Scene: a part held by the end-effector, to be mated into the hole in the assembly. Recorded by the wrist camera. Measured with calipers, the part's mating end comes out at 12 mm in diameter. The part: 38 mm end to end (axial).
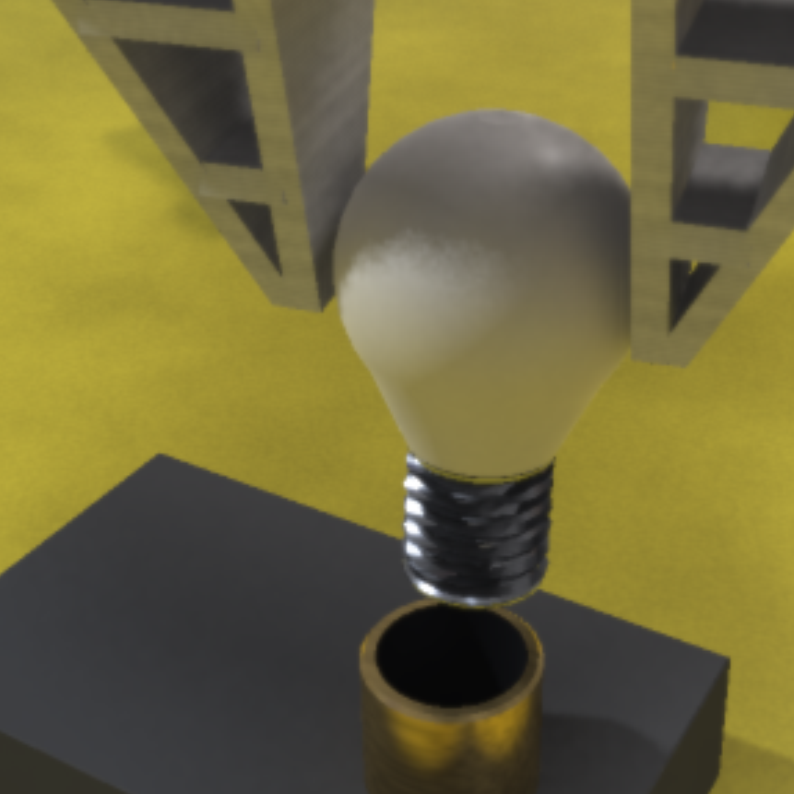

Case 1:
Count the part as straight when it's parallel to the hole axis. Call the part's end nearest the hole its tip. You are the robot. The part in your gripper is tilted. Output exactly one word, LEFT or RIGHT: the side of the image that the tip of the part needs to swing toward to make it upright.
RIGHT

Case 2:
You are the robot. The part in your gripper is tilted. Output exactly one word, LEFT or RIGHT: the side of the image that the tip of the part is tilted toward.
LEFT

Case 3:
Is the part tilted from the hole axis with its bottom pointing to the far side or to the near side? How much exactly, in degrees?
Near side, 5 deg

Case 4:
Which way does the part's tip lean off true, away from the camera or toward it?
Toward
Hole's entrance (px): x=451, y=653
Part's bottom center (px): x=473, y=569
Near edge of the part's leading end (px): x=474, y=611
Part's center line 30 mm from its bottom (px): x=495, y=222
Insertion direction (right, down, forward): [0.00, 0.90, 0.43]
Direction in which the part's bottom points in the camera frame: [-0.05, 0.94, 0.35]
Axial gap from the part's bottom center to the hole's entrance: 9.0 mm
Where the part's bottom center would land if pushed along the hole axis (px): x=473, y=656
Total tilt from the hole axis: 6 deg
